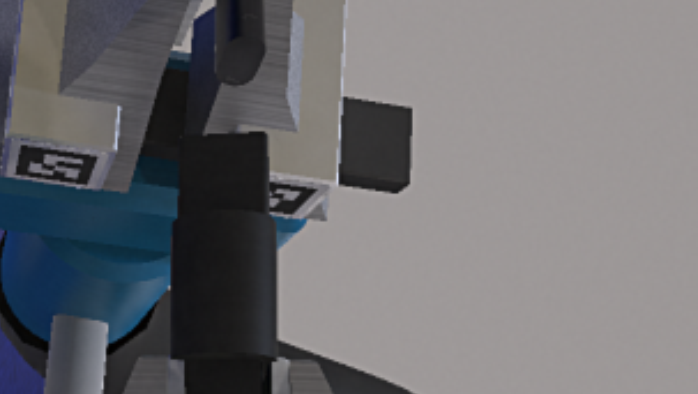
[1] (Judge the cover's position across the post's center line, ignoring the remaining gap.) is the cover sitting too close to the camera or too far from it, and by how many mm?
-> too far from the camera, 1.5 mm
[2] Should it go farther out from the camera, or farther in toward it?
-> Farther in toward the camera, 1.5 mm.
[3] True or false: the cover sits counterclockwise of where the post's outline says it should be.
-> True.
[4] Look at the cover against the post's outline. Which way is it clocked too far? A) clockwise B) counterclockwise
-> B
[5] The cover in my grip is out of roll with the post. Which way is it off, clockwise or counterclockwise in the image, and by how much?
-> Counterclockwise, by 20.3°.
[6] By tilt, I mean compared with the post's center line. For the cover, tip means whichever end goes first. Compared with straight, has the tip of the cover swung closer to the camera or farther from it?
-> closer
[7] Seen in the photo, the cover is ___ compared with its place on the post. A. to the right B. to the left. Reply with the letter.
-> B
